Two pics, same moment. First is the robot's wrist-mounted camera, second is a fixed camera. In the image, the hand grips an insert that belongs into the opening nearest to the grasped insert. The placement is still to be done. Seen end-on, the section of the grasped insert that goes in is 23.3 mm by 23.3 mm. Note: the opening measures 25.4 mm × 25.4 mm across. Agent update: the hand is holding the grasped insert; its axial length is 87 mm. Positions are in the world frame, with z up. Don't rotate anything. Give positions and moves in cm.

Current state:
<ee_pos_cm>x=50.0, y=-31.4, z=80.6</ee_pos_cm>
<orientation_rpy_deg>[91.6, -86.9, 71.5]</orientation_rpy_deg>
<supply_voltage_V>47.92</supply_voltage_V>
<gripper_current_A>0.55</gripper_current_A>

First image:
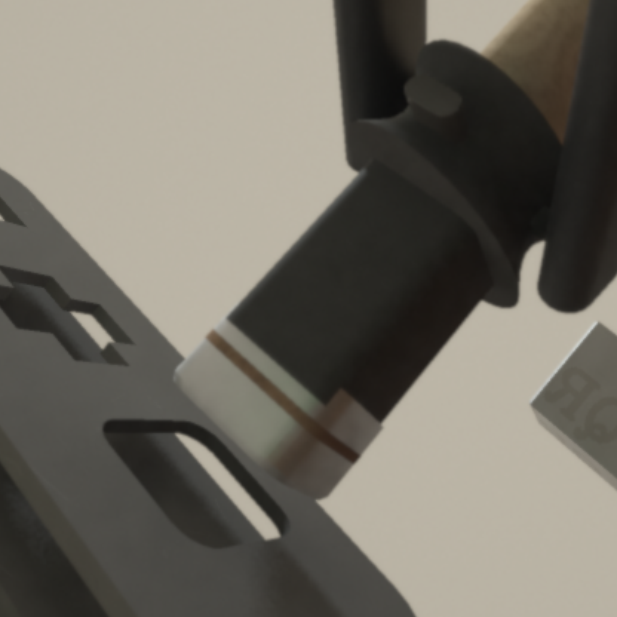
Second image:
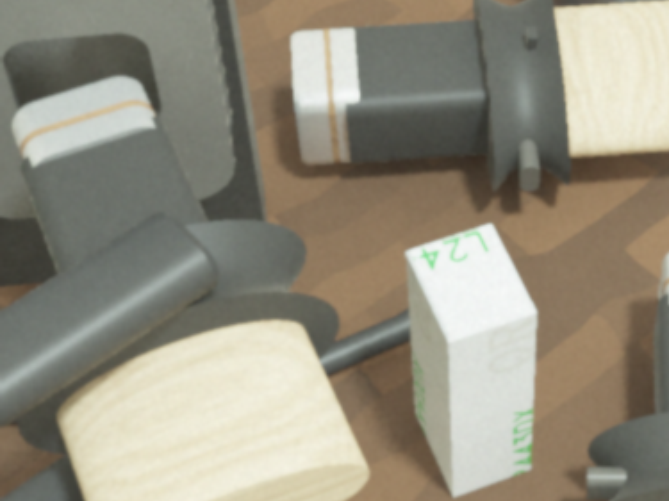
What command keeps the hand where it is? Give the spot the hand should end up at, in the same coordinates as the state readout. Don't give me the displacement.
x=50.0, y=-31.4, z=80.6
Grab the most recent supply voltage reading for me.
47.92 V
